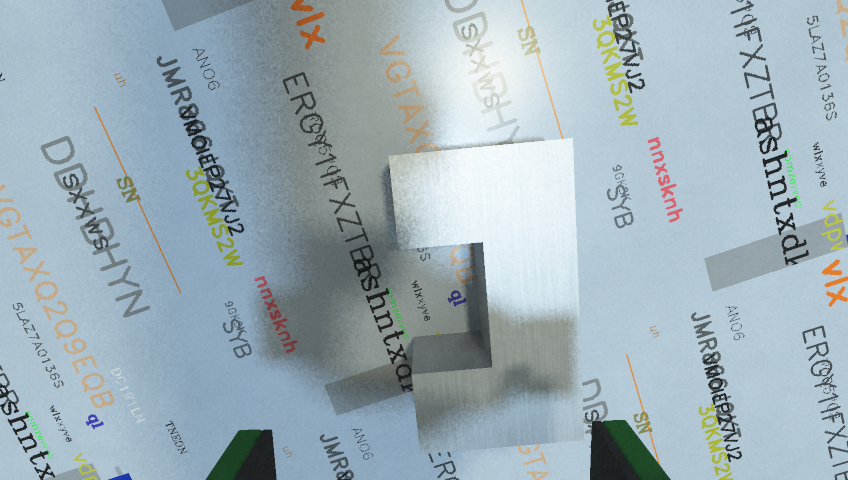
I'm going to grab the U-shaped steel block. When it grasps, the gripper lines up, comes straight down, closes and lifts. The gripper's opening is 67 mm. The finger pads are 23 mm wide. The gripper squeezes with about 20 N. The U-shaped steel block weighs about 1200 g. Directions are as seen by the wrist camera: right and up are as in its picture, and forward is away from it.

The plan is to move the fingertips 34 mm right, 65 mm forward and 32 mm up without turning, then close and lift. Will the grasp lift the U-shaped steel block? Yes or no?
Yes
